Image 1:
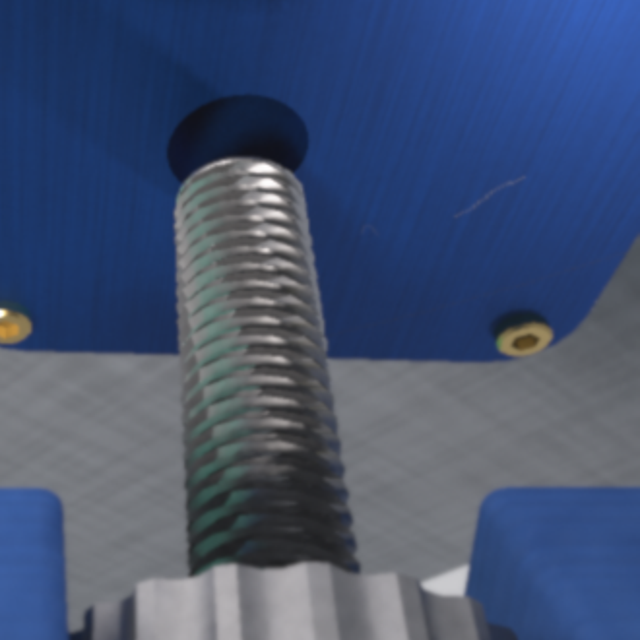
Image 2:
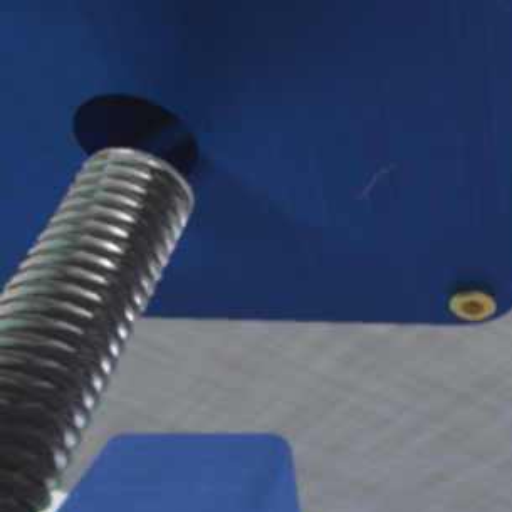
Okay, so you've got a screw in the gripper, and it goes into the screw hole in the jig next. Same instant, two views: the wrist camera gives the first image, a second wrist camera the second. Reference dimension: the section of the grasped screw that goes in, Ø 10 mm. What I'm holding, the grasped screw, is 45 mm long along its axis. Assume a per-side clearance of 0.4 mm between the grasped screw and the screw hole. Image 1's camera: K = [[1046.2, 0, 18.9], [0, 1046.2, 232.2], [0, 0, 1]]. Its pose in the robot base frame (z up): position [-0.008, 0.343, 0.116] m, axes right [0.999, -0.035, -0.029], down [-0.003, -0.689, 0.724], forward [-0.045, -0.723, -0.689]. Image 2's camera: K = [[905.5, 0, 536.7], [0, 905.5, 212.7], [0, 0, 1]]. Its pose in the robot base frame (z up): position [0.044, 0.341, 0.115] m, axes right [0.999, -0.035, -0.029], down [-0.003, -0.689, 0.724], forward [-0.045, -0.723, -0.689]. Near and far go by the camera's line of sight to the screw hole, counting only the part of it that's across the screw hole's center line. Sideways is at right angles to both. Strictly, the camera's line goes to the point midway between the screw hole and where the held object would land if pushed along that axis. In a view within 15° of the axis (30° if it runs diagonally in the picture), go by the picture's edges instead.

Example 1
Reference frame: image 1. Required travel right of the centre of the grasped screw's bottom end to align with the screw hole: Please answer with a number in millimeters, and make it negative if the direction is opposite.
0.6
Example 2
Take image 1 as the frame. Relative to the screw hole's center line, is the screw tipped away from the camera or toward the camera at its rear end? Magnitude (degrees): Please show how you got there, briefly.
Tip at (238, 200)
30 mm back along its center line: (271, 559)
If it were straight, that would be at (297, 562)
The difference has a component of 5.6 px toward the camera
At about 7.93 px/mm, that's 5.6 / 7.93 = 0.7 mm
Its rear end leans asin(0.7 / 30) = 1° that way, so its tip points away from the camera
So: toward, 1°
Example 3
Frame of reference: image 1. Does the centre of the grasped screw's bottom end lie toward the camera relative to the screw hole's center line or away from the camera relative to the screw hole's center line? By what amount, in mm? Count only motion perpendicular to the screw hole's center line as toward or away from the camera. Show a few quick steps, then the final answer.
Image 1: tip at (238, 200), screw hole at (237, 149)
Image 2: tip at (141, 185), screw hole at (136, 140)
Let g be the gap along the axis, d the offset away from image 1's camera, and s the offset to the right in image 1
s ≈ -0.6 mm
In image 1 it looks 3.9 mm out along the axis: 0.68 g + 0.73 d = 3.9
In image 2 it looks 2.0 mm across the axis (right is positive): 0.77 d + 0.64 s = 2.0
Solving: g = 2.4 mm, d = 3.1 mm
So: away, 3.1 mm
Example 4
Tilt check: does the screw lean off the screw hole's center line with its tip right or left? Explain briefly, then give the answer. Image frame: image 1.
Tip at (238, 200)
30 mm back along its center line: (271, 559)
If it were straight, that would be at (297, 562)
The difference has a component of 24.8 px left
At about 17.58 px/mm, that's 24.8 / 17.58 = 1.4 mm
Its rear end leans asin(1.4 / 30) = 3° that way, so its tip points right
So: right
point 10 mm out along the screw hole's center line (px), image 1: (253, 243)
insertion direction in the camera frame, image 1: [0.03, -0.72, 0.69]
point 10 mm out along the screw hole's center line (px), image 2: (95, 222)
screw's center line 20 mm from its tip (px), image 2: (38, 371)
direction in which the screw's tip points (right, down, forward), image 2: [0.08, -0.72, 0.69]
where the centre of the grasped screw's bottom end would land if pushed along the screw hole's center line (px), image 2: (150, 166)
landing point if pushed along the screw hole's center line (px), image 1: (234, 178)
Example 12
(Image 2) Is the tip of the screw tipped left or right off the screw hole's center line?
right
